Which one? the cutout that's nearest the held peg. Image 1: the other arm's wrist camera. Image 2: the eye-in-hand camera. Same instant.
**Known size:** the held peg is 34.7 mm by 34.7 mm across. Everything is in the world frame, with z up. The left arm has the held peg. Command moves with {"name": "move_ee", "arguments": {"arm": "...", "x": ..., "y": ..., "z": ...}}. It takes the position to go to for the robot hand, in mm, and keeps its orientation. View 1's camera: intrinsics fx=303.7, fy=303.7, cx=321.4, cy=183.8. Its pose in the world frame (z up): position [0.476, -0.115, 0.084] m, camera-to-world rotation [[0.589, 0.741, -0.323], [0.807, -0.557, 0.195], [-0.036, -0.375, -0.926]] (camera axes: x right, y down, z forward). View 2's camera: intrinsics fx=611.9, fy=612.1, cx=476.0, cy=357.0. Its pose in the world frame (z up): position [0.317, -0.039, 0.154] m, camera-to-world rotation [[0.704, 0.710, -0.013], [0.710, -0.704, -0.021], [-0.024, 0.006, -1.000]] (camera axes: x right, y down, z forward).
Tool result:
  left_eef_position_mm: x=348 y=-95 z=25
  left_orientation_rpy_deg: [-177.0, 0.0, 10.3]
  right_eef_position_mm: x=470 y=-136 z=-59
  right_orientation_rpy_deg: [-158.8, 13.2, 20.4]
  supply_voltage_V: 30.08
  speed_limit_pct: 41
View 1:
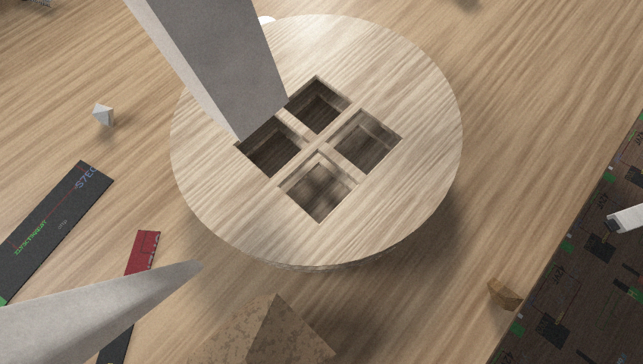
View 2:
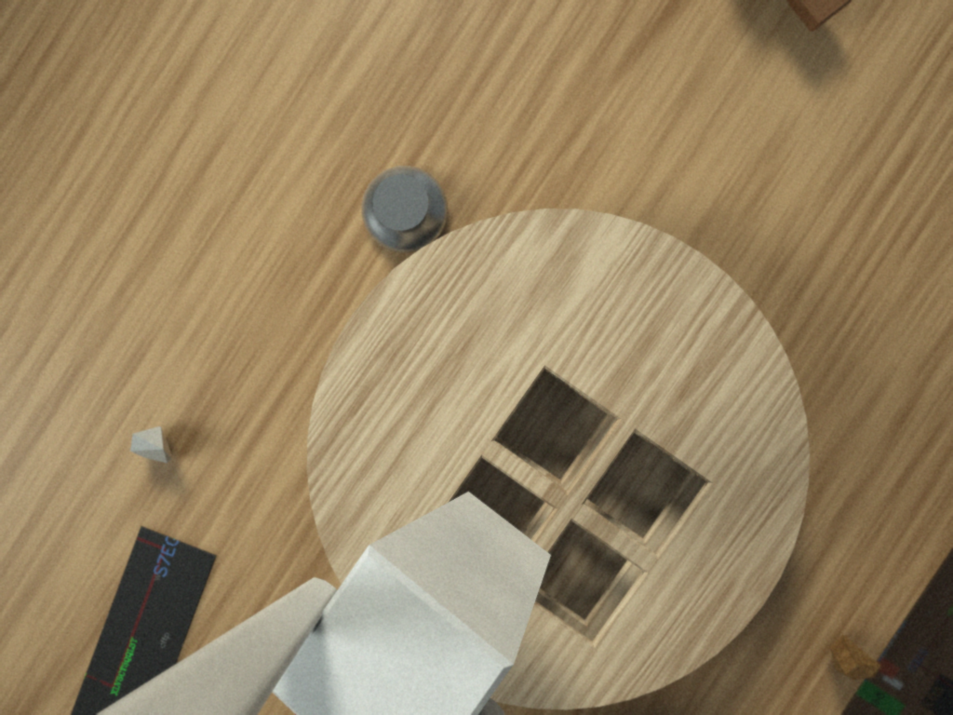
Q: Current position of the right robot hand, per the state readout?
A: x=470 y=-136 z=-59
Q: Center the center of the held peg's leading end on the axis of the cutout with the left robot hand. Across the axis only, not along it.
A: {"name": "move_ee", "arguments": {"arm": "left", "x": 349, "y": -90, "z": 25}}
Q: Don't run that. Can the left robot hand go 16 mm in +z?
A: {"name": "move_ee", "arguments": {"arm": "left", "x": 348, "y": -95, "z": 41}}
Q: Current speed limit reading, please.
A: 41%
